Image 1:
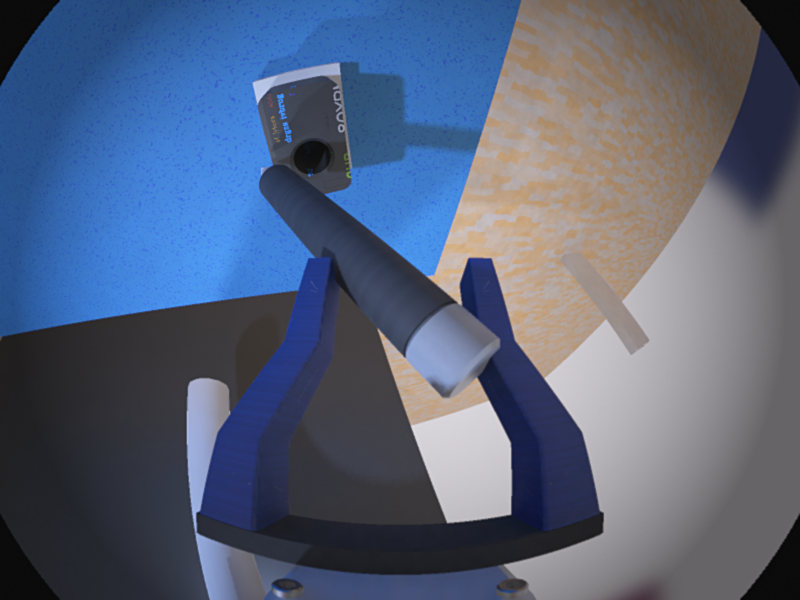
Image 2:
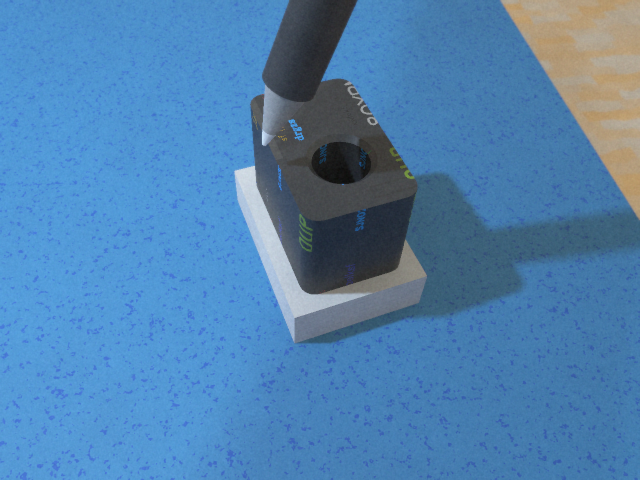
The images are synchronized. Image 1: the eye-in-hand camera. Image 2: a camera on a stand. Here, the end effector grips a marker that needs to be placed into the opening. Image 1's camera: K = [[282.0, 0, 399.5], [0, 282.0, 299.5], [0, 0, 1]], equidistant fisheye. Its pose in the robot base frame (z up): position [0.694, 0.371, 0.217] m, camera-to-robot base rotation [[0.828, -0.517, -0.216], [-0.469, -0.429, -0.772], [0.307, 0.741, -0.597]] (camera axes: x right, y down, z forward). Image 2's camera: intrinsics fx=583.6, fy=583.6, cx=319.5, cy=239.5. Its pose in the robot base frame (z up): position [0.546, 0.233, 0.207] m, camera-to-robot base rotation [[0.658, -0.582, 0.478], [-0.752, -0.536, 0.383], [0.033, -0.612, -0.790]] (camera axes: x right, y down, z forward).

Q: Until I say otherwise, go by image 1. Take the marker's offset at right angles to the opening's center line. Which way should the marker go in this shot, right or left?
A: It should go right.
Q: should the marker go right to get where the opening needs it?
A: yes
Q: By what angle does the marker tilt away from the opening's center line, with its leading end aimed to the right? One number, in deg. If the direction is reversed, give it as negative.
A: -20.7
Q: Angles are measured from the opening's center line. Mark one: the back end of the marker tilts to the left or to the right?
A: right
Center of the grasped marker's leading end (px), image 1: [262, 169]
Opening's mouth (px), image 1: [312, 159]
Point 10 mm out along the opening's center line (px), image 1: [313, 165]
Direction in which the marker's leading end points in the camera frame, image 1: [-0.63, -0.61, 0.48]
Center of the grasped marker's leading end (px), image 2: [264, 144]
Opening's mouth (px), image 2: [341, 158]
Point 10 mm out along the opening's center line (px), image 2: [343, 136]
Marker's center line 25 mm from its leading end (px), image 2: [290, 81]
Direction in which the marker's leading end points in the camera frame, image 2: [-0.38, 0.66, 0.65]
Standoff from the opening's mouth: 10 mm
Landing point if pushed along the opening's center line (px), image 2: [265, 164]
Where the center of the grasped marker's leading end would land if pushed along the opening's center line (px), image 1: [264, 162]
